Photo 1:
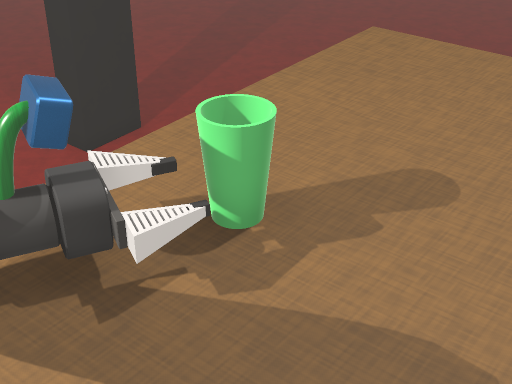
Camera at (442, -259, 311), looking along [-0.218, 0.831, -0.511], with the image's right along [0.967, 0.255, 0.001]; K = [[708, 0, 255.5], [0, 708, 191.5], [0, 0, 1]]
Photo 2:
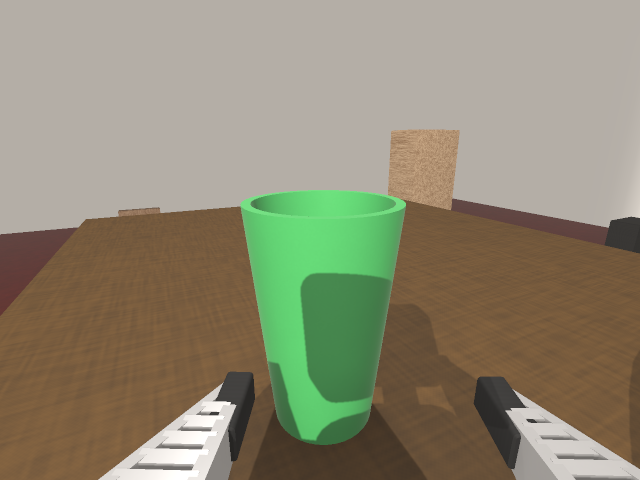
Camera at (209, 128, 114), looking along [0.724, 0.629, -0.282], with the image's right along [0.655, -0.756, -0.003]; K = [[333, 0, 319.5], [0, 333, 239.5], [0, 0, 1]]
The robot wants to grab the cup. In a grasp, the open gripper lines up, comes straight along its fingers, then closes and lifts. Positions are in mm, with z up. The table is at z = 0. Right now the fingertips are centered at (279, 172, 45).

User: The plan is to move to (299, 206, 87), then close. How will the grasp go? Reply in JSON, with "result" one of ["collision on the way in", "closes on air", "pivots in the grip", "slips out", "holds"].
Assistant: {"result": "holds"}

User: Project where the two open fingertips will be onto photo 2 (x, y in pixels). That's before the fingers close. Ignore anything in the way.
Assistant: (233, 220) and (409, 221)

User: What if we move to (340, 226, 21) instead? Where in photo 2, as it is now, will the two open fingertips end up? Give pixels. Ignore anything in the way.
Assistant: (283, 318) and (399, 319)

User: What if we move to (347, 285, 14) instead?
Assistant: (232, 295) and (325, 296)

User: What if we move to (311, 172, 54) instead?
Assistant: (324, 318) and (507, 320)
